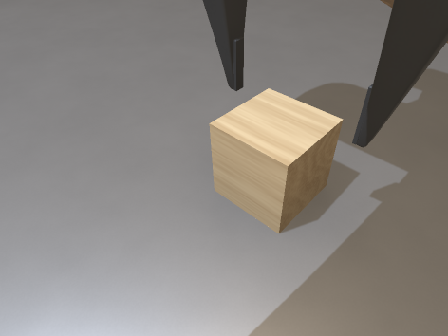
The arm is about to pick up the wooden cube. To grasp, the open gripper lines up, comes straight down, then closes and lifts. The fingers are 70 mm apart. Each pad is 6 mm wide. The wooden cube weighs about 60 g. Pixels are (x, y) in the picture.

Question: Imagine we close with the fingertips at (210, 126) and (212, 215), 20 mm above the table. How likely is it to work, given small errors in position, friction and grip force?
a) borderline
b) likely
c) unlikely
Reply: c
